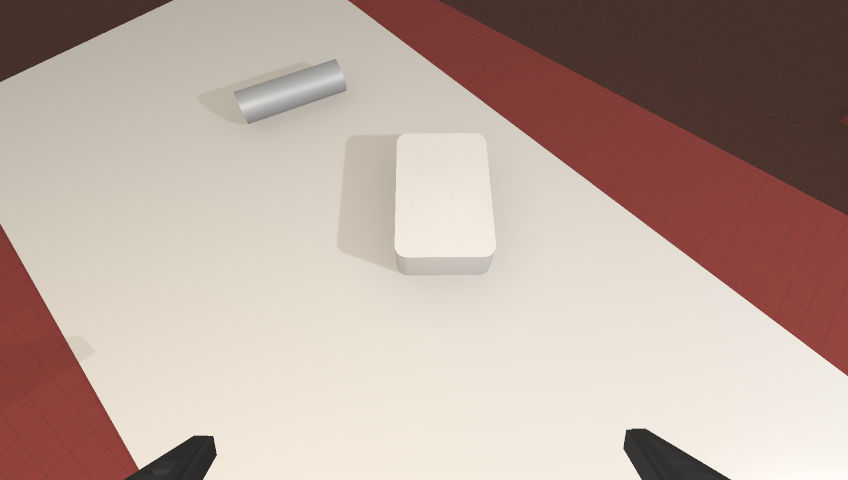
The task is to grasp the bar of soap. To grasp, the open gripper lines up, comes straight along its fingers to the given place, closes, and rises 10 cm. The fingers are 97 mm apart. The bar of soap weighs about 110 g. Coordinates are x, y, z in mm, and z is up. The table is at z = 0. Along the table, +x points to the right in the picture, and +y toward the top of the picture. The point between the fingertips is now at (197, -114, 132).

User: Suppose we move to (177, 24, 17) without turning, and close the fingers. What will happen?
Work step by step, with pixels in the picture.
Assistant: Open fingertips: (311, 205) and (469, 203)
Their height above the table: 17 mm
Way in: a finger hits the bar of soap at (474, 214).
Answer: A finger hits the bar of soap on the way in.

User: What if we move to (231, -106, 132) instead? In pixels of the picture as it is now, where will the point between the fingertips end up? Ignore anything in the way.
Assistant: (559, 408)

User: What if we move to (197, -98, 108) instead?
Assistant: (421, 388)

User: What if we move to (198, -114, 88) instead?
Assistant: (425, 448)
